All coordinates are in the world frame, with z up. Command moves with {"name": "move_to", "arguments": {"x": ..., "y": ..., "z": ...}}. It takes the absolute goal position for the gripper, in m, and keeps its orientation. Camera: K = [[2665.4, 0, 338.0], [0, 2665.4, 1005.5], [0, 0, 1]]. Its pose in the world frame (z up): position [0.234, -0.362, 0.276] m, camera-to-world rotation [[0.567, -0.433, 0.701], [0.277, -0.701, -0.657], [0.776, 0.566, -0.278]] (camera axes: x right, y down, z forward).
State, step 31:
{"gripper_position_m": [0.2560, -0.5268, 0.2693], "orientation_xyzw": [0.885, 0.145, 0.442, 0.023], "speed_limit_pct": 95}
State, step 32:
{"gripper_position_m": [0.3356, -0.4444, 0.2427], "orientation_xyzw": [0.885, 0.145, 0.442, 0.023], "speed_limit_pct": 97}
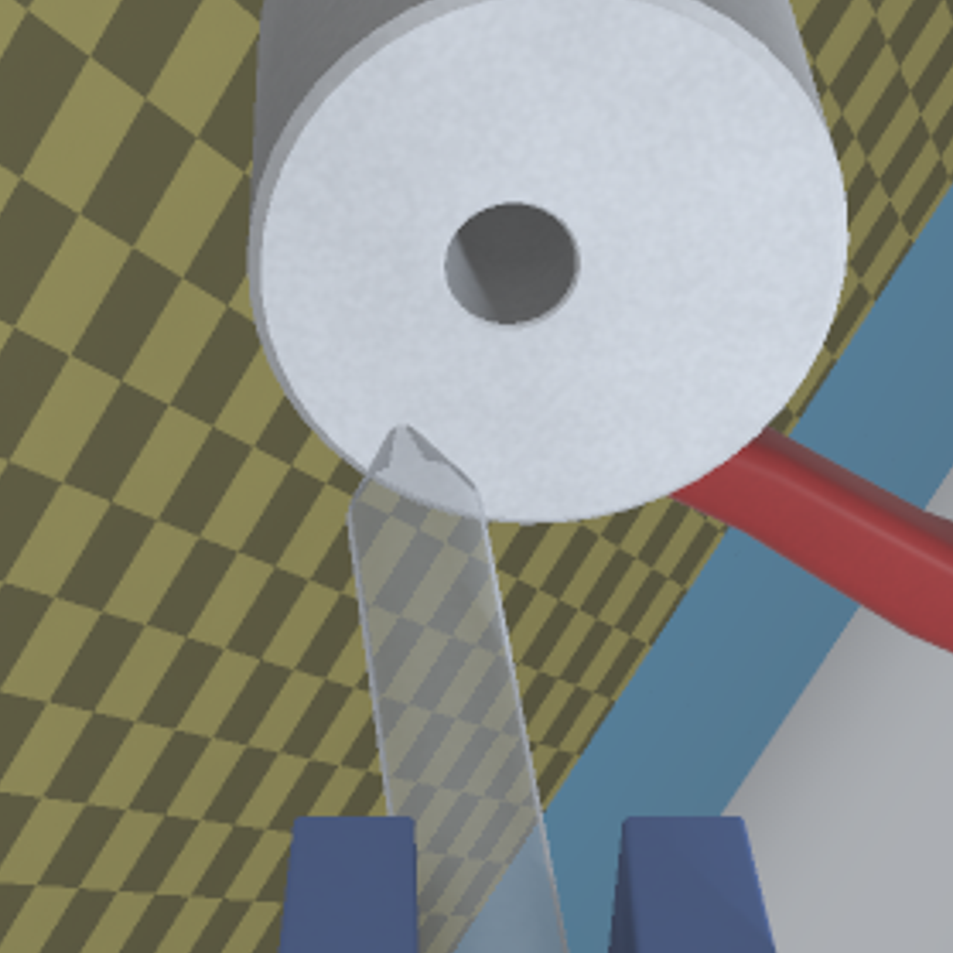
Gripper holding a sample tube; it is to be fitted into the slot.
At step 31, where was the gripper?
[0.2560, -0.5268, 0.2693]
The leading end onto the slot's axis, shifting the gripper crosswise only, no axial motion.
{"name": "move_to", "arguments": {"x": 0.3402, "y": -0.4436, "z": 0.2490}}
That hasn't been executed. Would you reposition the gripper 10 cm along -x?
{"name": "move_to", "arguments": {"x": 0.2356, "y": -0.4444, "z": 0.2427}}
